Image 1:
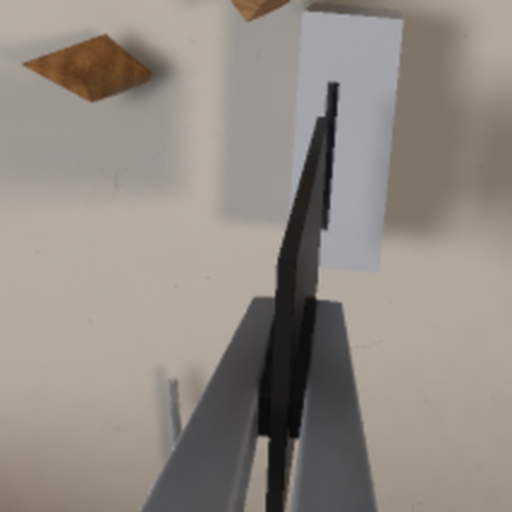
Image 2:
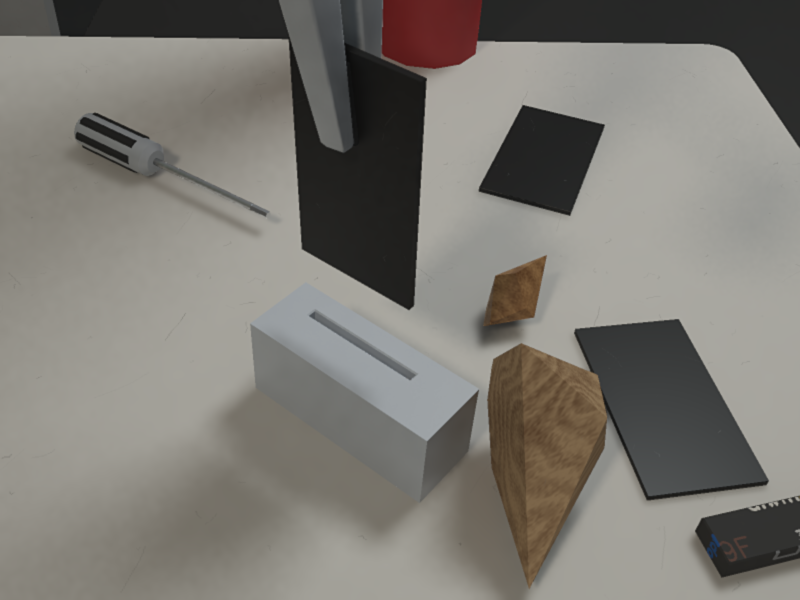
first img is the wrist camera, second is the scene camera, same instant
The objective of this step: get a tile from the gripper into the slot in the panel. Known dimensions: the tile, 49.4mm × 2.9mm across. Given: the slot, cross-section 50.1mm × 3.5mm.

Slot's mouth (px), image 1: [327, 158]
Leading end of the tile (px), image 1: [317, 202]
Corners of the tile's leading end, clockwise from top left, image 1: [317, 116], [328, 117], [317, 282], [307, 282]
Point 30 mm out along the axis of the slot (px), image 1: [319, 188]
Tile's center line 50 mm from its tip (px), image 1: [301, 287]
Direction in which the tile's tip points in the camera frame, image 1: [-0.01, -0.24, 0.97]
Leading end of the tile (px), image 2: [356, 277]
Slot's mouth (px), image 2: [360, 343]
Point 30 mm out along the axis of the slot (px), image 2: [362, 285]
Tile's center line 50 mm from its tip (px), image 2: [355, 161]
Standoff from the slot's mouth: 32 mm
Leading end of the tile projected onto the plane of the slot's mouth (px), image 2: [354, 339]
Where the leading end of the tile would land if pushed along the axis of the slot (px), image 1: [326, 168]

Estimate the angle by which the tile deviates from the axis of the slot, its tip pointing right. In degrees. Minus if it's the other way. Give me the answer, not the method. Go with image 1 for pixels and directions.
-1

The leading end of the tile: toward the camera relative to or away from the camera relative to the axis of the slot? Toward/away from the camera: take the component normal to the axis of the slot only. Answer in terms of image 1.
Away

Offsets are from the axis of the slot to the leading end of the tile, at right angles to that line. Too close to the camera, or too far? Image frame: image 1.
Too far.

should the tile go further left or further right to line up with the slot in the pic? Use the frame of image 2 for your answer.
further right

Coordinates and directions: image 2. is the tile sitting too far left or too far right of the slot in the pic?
too far left
